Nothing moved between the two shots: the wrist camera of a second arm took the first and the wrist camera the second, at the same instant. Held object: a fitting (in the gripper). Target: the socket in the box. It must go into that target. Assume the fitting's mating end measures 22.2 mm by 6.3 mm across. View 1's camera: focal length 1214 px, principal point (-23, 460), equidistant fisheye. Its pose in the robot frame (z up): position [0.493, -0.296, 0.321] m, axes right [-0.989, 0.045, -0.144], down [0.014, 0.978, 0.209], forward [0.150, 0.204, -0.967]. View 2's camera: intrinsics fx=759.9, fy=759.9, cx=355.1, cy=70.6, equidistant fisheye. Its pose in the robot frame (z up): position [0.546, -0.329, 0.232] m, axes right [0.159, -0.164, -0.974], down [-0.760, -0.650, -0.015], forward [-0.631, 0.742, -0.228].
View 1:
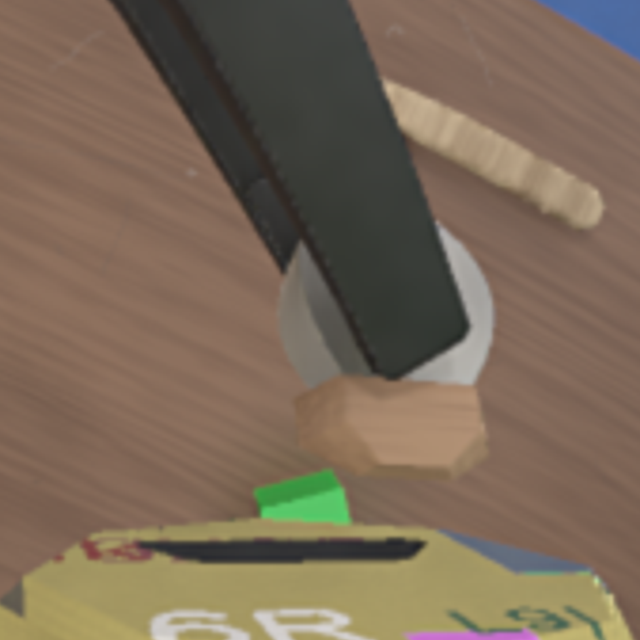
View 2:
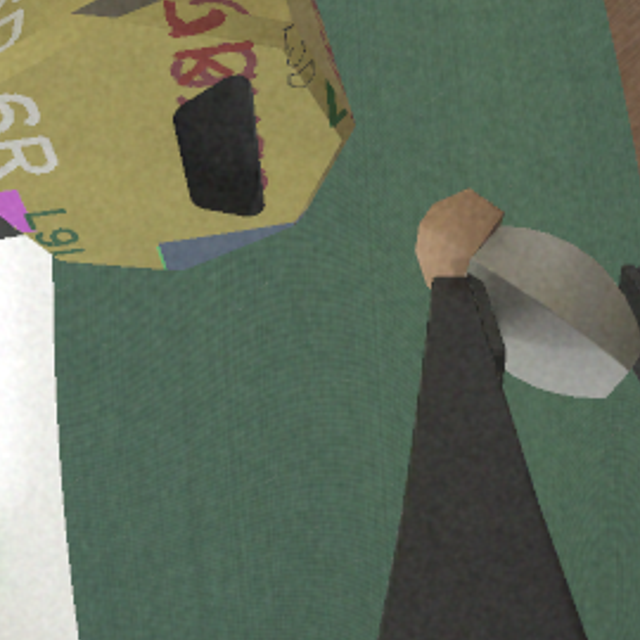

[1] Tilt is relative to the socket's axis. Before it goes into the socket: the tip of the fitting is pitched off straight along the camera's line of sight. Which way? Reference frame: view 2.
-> Toward the lens

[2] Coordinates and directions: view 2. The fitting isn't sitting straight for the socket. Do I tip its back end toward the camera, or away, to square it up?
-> Toward

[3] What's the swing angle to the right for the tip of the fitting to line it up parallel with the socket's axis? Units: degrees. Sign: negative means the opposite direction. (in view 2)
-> 33.8

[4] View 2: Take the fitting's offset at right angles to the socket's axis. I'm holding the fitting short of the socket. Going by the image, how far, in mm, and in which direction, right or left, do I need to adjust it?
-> 22 mm, left

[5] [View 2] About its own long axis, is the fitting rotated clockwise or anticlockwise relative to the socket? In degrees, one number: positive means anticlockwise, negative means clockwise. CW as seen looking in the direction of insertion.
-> 2.9

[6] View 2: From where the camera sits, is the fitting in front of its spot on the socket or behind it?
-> behind

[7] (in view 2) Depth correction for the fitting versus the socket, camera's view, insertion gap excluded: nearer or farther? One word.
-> nearer
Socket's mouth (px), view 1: (293, 550)
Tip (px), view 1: (410, 472)
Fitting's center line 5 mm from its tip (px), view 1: (404, 429)
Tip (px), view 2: (424, 231)
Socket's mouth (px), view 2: (220, 156)
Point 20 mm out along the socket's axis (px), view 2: (245, 308)
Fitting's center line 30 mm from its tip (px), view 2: (604, 359)
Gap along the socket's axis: 3 mm
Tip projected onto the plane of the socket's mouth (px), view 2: (419, 216)
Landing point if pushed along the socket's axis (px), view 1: (409, 496)

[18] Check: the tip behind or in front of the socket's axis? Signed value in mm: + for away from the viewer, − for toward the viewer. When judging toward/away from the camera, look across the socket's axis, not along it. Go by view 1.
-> 30

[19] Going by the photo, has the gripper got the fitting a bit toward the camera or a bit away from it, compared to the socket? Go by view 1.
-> A bit away from the camera, 30 mm.

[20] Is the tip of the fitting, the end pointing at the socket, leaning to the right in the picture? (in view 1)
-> Yes
